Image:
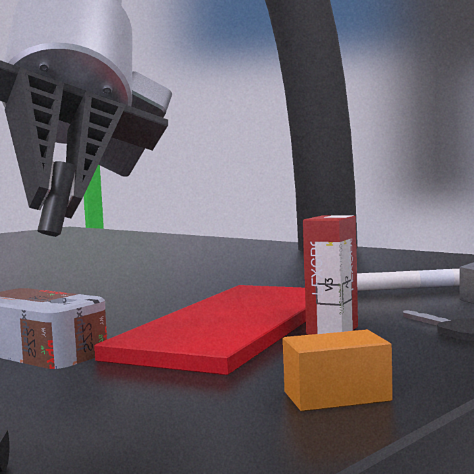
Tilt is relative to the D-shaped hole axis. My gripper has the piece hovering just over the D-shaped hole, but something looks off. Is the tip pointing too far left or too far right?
Too far left.
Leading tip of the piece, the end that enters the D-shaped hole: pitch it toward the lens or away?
Away
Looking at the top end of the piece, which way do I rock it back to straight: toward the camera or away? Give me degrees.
Toward the camera, 15°
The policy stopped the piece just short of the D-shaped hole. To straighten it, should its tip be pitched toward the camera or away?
Its tip should be pitched away from the camera.
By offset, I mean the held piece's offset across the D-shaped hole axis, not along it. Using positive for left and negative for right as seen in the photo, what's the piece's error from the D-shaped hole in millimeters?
+4 mm
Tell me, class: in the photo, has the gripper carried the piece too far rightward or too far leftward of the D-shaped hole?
It has carried it too far leftward.
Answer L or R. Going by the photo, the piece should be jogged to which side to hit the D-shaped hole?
R
